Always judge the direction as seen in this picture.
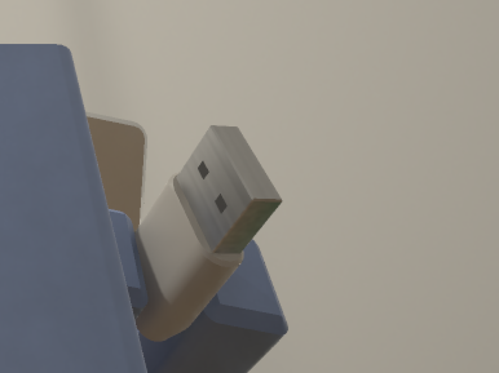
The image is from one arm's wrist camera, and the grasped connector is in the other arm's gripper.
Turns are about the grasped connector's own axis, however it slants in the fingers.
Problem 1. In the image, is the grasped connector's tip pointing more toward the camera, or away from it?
toward
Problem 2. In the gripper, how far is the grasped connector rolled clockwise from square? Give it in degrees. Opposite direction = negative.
-11
